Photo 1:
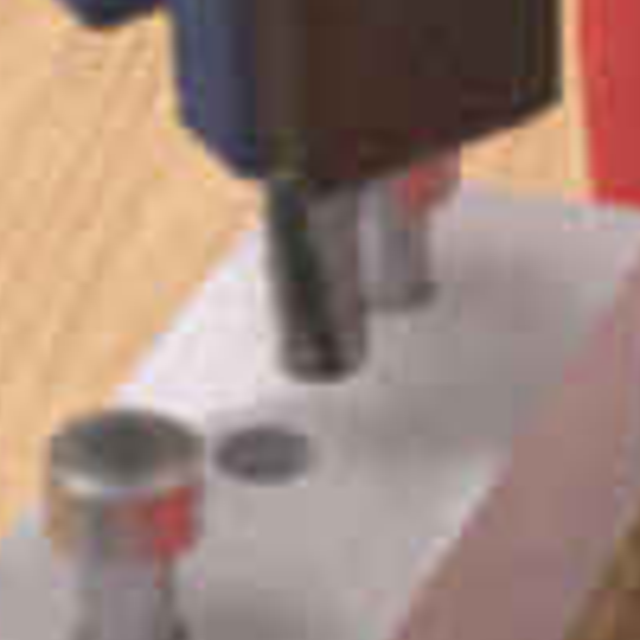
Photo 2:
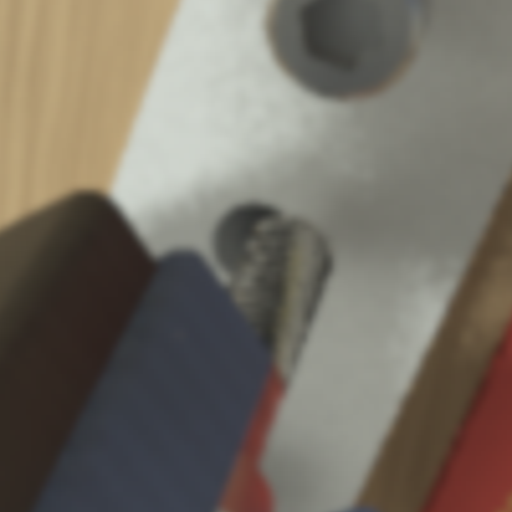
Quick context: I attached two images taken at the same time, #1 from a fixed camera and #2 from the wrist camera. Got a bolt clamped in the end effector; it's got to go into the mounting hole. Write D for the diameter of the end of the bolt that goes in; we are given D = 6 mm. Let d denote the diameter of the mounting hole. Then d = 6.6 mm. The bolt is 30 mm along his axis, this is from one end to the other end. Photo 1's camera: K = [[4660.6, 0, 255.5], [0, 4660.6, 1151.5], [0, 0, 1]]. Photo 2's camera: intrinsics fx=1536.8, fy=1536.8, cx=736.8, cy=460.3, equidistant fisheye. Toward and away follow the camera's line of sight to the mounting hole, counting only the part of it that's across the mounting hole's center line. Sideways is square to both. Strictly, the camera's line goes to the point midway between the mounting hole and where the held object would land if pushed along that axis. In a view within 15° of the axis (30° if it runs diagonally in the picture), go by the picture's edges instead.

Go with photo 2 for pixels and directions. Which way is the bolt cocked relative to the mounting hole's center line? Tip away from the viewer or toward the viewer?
Toward
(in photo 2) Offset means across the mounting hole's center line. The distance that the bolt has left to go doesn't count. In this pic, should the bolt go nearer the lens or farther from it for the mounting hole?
Farther
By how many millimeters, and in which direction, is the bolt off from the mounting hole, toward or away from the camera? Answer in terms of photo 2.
3.4 mm toward the camera
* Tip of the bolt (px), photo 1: (321, 358)
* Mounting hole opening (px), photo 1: (264, 454)
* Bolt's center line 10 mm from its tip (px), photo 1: (312, 221)
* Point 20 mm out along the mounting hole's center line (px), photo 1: (259, 157)
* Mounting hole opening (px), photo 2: (256, 245)
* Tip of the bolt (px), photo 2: (292, 251)
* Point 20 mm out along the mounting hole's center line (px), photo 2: (191, 384)
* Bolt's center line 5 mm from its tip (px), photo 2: (274, 291)
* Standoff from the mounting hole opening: 5.4 mm
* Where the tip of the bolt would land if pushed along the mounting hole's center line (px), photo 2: (306, 219)
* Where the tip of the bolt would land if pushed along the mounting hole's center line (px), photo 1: (322, 434)
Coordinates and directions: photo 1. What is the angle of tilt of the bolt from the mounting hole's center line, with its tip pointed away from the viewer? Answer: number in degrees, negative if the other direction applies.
7
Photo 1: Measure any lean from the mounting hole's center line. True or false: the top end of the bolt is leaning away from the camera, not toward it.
False
